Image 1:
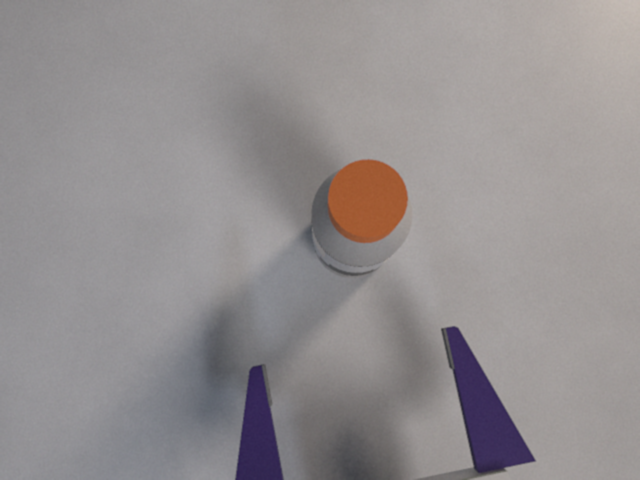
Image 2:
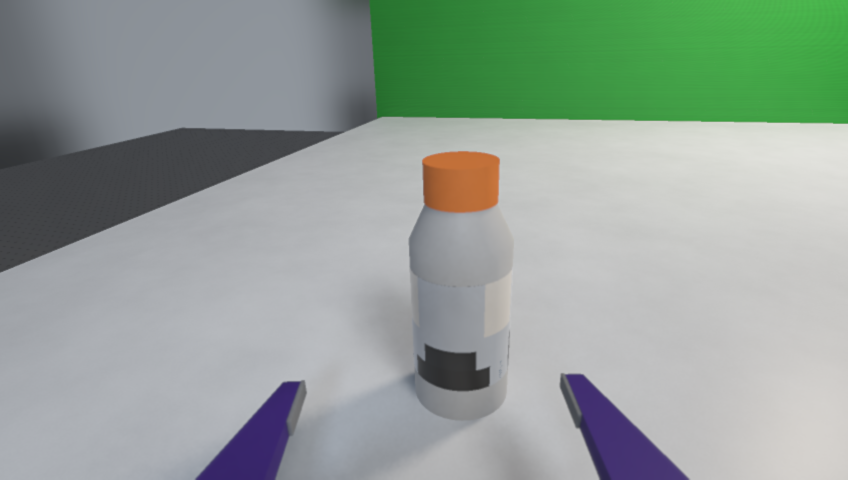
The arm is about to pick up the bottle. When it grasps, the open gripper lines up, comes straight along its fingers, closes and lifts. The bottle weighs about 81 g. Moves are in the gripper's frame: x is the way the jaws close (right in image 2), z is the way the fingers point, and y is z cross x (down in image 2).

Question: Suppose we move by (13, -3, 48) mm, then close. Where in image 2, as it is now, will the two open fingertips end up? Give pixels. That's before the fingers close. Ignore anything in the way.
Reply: (364, 297) and (560, 292)

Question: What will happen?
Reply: It's held firmly, and lifts cleanly.

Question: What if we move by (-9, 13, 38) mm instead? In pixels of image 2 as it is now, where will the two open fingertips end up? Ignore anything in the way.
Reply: (309, 347) and (508, 342)
